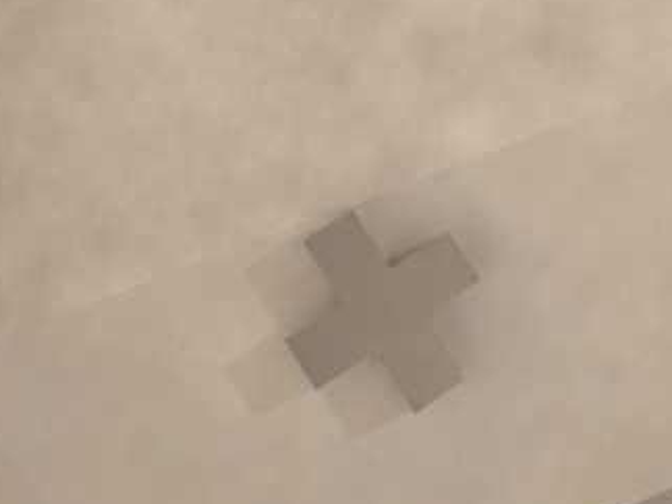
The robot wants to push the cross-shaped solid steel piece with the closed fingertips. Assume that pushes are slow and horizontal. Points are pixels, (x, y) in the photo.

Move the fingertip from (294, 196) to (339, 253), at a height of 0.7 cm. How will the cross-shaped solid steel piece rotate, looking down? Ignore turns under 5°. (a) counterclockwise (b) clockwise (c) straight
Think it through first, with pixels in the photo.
In the photo, it goes mostly down.
The center of mass is at (383, 309).
The push's line passes through the center of mass.
Pushing down, through the center of mass, slides it with almost no turn.
Answer: c
